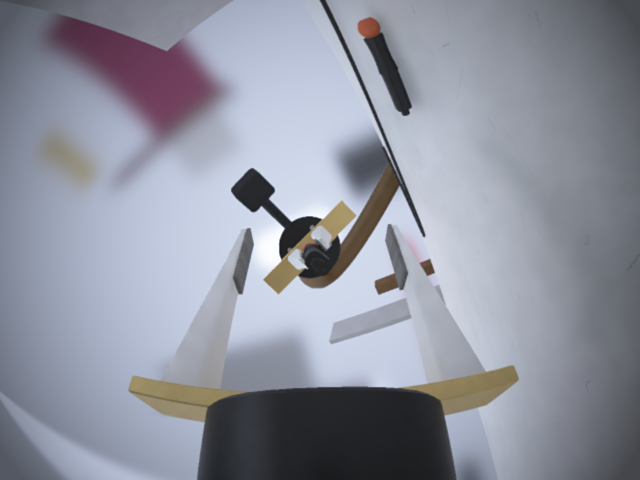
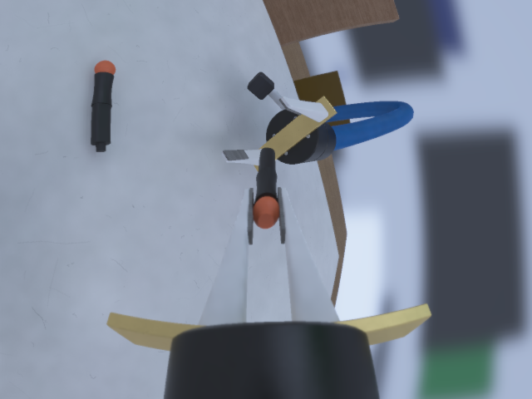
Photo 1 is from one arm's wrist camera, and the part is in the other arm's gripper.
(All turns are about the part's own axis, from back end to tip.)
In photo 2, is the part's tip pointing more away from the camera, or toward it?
Away

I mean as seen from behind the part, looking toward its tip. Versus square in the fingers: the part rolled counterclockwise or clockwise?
Clockwise
